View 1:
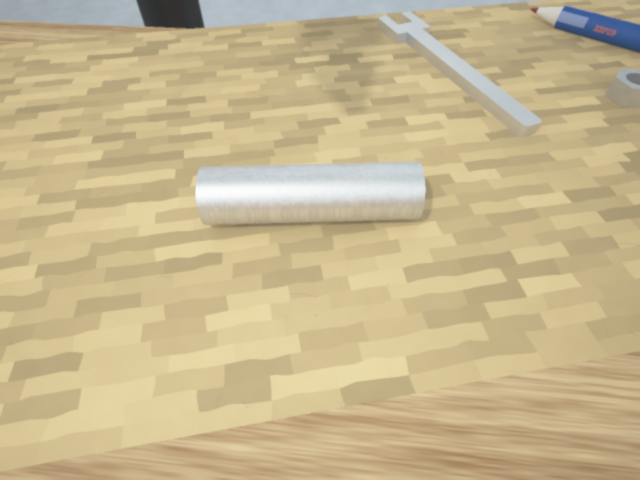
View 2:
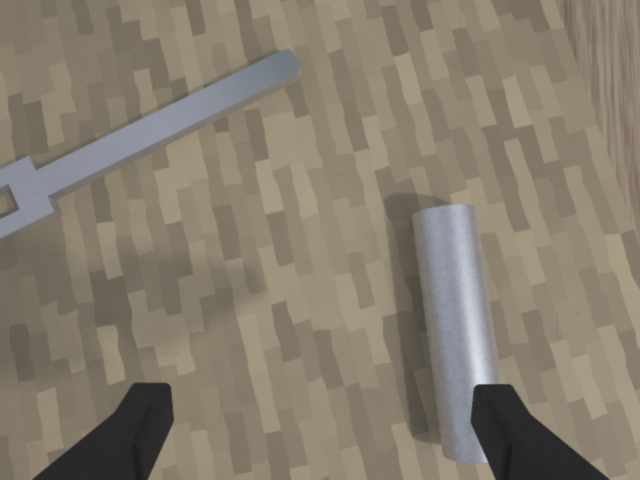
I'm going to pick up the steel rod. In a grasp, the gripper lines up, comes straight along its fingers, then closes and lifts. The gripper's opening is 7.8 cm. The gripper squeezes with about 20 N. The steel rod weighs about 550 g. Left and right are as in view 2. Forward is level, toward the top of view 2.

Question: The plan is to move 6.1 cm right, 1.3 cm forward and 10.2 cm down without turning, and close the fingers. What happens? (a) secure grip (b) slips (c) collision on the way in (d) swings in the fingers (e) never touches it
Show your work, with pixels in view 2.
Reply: Open fingertips: (370, 337) and (540, 338)
Their height above the table: 0.8 cm
Way in: clear.
The fingers overlap it by 2.5 cm from their tips.
Width at the pads: 2.9 cm
Once gripped, the pads press on it about 5° from head-on.
Weight: about 550 g
Center of mass: (459, 328)
The pads can hold that.
Answer: a
